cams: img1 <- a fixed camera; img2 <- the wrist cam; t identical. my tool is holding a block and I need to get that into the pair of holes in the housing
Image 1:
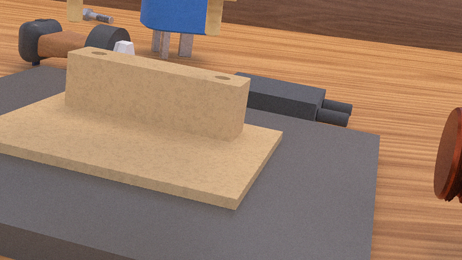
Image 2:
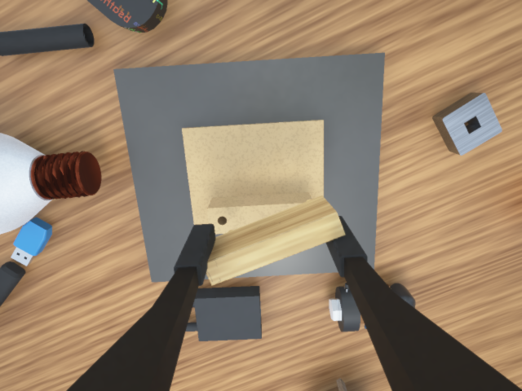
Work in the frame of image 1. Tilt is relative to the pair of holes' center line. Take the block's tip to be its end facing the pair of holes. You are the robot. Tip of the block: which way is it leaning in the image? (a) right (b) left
a
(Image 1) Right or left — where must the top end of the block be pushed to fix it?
It must be pushed to the right.
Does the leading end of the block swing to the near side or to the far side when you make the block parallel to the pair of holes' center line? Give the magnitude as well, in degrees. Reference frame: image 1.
6.7° to the near side
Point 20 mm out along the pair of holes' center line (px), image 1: (166, 7)
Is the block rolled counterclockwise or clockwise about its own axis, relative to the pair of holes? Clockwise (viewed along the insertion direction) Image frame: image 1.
Counterclockwise
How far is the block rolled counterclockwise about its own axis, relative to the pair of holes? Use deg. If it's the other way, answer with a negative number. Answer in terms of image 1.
18.8
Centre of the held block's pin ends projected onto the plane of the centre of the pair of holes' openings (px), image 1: (140, 64)
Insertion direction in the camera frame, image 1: [-0.14, 0.95, 0.29]
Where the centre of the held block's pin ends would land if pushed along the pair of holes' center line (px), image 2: (269, 210)
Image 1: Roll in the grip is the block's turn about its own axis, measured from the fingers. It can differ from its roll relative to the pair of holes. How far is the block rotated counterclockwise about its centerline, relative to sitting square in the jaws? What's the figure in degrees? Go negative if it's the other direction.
18.5
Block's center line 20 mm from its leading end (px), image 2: (271, 229)
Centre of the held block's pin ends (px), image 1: (144, 28)
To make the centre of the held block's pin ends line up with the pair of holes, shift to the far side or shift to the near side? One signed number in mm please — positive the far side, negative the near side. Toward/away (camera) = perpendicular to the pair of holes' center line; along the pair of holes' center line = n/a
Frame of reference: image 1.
2.4
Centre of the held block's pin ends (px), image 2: (270, 218)
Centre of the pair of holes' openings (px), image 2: (261, 218)
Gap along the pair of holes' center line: 12.5 mm
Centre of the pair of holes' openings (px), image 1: (159, 65)
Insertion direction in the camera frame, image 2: [-0.01, -0.30, 0.95]
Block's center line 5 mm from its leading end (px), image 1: (144, 13)
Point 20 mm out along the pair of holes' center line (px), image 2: (261, 232)
